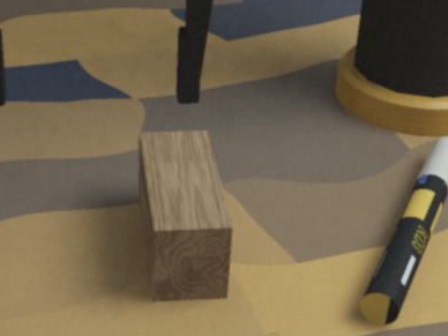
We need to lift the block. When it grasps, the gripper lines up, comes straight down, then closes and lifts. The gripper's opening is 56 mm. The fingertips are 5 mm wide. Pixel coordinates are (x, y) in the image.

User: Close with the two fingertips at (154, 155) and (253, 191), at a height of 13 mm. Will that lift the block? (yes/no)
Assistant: no
